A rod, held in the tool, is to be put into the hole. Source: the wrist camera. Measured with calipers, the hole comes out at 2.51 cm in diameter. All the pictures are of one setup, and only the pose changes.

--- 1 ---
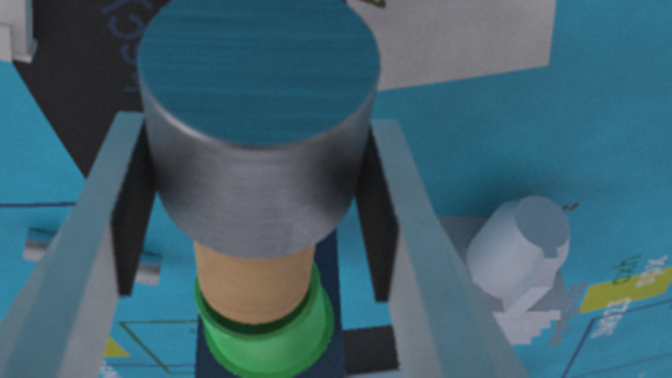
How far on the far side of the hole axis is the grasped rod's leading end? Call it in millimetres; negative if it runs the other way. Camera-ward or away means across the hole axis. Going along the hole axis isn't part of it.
0.2
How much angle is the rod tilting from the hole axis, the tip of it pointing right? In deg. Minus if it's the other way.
-8

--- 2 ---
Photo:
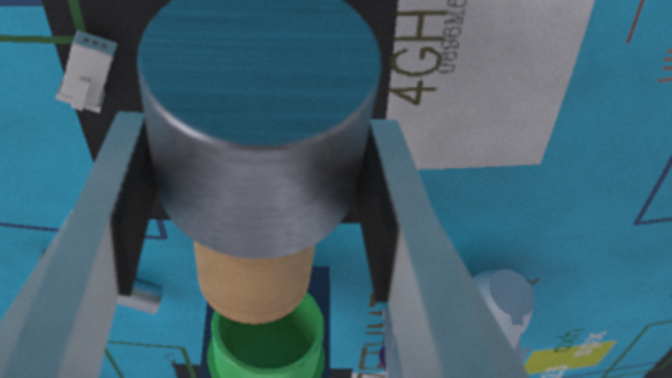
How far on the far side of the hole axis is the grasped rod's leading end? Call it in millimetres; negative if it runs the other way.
-1.6
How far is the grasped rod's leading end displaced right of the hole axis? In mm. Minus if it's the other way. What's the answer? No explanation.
-3.8
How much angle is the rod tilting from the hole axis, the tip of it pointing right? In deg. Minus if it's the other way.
0
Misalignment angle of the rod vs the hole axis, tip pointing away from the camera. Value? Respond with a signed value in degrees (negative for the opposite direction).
3

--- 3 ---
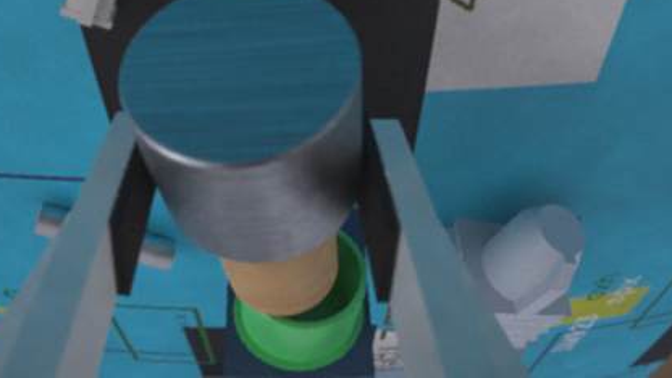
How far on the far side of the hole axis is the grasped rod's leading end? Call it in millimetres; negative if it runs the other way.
-0.7
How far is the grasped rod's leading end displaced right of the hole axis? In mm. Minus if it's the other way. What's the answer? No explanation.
-4.9
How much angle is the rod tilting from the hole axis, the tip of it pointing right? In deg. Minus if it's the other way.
7
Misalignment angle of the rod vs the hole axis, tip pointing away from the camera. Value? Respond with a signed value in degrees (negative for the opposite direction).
4

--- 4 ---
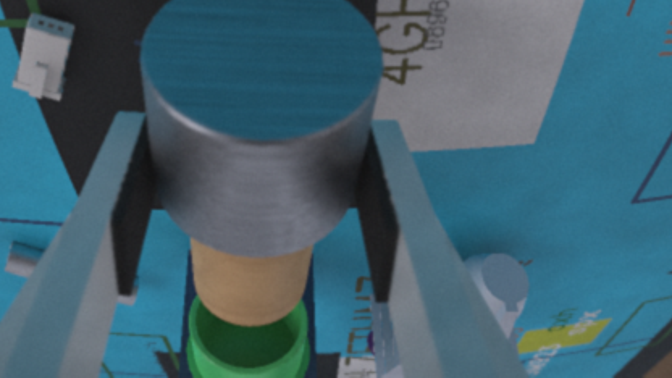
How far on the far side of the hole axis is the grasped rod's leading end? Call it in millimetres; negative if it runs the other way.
2.1
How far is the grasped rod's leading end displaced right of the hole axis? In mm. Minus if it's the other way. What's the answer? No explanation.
0.2
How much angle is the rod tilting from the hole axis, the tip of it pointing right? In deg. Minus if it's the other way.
-1
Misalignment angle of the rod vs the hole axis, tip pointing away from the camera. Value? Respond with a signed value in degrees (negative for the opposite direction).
-1

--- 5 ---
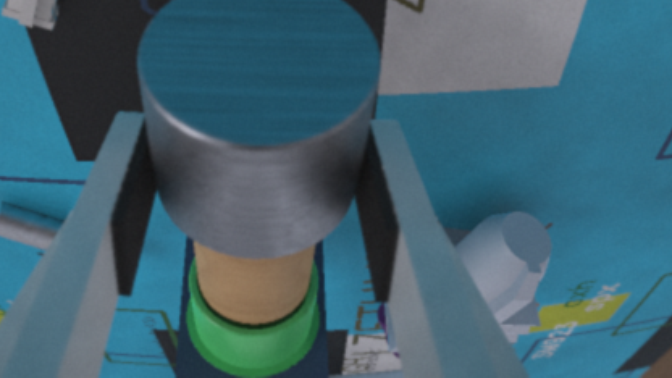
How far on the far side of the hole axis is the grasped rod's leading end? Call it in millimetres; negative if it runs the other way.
0.0
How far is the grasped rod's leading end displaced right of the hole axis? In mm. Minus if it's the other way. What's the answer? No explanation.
0.0
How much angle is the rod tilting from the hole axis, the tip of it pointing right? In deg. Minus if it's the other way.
0
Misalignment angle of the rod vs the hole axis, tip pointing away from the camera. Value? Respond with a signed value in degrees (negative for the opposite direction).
0
